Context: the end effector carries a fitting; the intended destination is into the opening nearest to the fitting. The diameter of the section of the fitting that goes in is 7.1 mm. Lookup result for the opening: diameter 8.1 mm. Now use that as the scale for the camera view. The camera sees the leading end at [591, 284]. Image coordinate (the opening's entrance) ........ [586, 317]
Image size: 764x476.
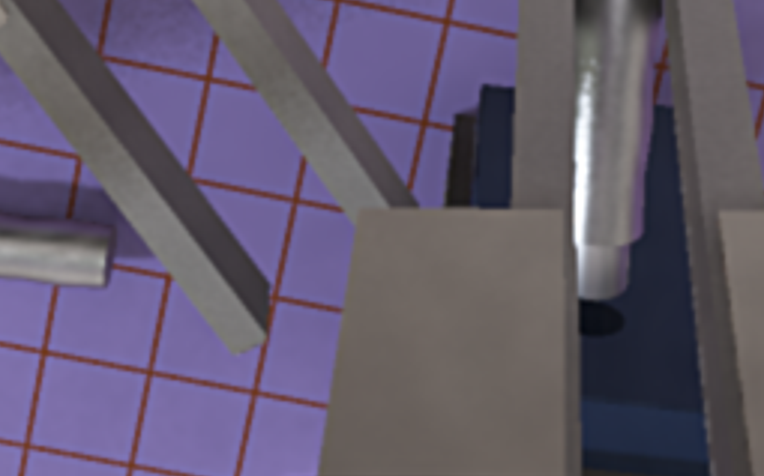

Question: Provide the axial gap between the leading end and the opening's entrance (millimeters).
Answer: 6.3 mm
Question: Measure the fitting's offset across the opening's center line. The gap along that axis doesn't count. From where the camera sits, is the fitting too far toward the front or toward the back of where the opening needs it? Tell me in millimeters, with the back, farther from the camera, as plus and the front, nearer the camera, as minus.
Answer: -5.2 mm
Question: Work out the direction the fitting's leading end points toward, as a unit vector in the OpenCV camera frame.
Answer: [-0.07, 0.97, 0.22]
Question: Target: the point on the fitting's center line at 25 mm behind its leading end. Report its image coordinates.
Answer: [611, 51]
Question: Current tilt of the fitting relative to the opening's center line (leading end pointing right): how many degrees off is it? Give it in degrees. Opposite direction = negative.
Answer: +3
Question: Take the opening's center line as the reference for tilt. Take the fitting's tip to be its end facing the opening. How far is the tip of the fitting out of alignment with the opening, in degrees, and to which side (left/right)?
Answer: 3 degrees, right
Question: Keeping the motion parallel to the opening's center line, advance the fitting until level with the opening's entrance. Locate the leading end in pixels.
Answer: [583, 341]
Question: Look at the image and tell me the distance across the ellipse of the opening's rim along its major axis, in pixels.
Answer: 77 px
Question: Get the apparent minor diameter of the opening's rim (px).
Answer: 36 px
